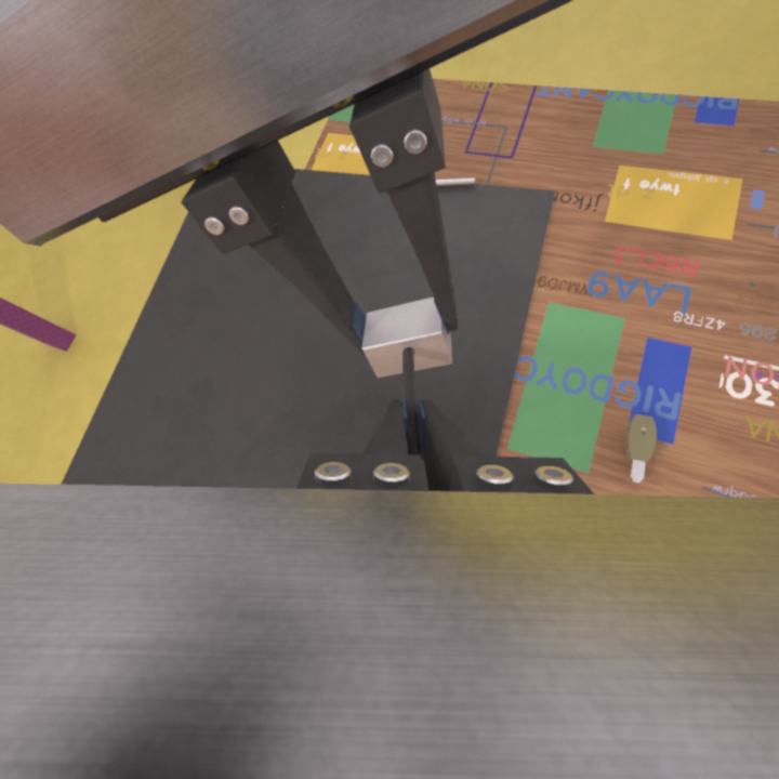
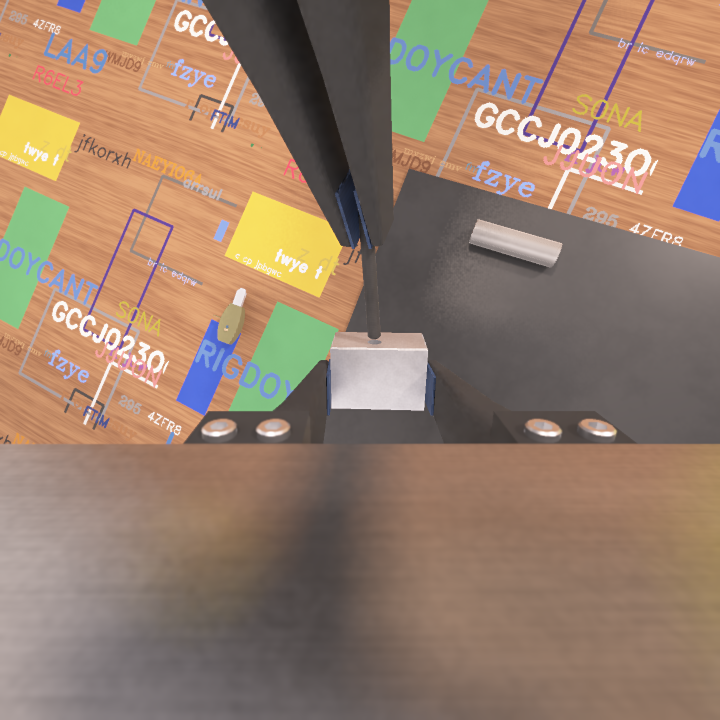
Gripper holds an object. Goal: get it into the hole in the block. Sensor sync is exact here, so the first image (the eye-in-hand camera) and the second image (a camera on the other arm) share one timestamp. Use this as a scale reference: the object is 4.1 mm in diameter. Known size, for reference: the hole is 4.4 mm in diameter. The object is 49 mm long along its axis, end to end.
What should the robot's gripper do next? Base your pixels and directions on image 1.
Swing the object's tail end 3° to the left and 5° further from the camera, pivoting on its tip. Shift the object 1.5 mm further from the camera. Then guide it straight in.
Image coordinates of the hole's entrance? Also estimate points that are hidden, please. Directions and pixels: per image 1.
(409, 351)
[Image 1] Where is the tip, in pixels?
(407, 352)
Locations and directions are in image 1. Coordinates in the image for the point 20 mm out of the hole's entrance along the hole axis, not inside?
(407, 393)
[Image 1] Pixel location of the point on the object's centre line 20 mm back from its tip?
(409, 391)
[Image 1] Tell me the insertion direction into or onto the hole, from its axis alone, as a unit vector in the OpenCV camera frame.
[0.07, -0.75, 0.66]
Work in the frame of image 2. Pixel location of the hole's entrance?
(374, 342)
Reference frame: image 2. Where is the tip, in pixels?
(374, 337)
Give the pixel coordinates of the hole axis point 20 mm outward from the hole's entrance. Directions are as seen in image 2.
(375, 278)
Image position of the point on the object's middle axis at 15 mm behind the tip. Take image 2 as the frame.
(371, 290)
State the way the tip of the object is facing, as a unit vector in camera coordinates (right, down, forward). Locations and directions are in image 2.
[0.09, 0.90, 0.42]
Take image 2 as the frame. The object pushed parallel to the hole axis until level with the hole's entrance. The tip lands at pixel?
(374, 343)
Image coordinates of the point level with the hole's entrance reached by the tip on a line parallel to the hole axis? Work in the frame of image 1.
(408, 348)
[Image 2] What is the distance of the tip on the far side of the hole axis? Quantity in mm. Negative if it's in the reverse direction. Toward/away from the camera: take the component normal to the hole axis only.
-1.6
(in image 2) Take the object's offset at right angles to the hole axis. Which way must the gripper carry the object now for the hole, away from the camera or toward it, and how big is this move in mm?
Away from the camera, 1.6 mm.
